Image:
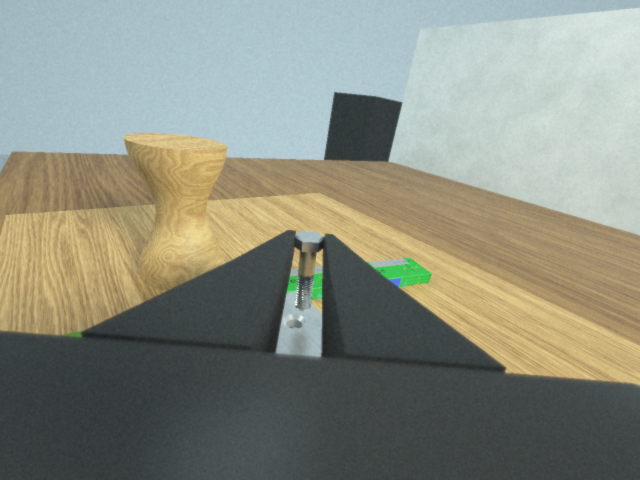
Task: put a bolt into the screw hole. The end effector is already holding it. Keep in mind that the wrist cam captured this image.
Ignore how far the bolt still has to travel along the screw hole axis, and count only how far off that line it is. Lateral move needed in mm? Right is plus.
-3.6 mm
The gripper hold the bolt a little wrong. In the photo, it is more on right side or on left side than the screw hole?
Right side
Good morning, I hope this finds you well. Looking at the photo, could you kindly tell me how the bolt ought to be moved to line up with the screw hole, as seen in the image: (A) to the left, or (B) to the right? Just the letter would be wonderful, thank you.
A
